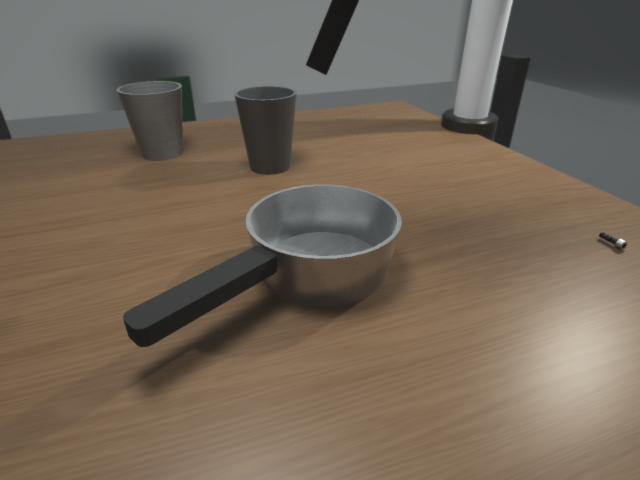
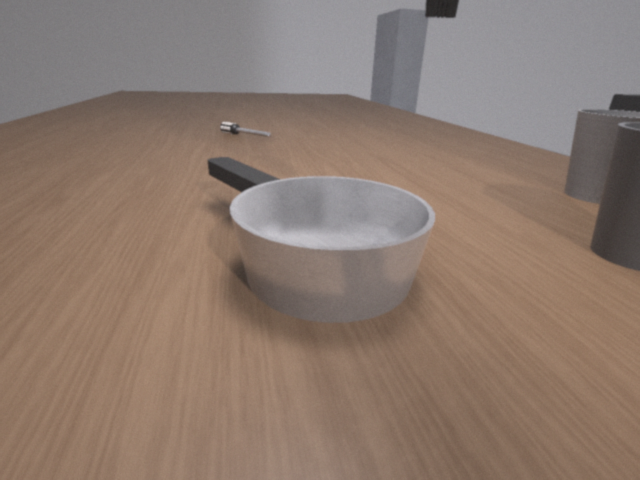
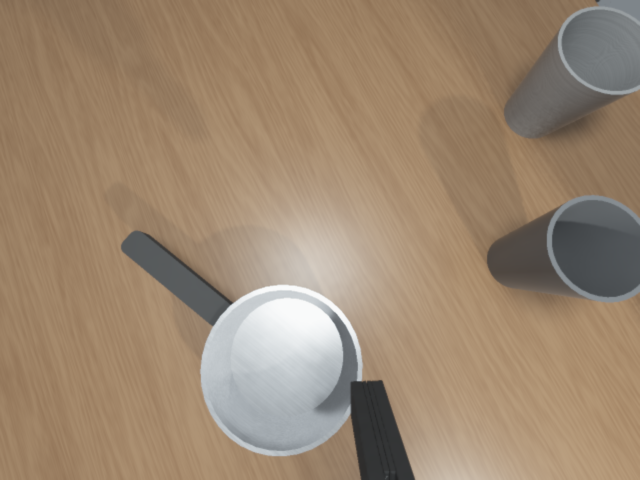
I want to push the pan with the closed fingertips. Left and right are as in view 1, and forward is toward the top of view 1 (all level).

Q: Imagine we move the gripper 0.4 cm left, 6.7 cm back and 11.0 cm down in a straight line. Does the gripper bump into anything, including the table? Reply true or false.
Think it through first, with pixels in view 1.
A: Path of the gripper's tip: [316, 68] to [311, 231]
Height above the table: 15.4 cm to 4.5 cm
Nothing is in the way.
Answer: false
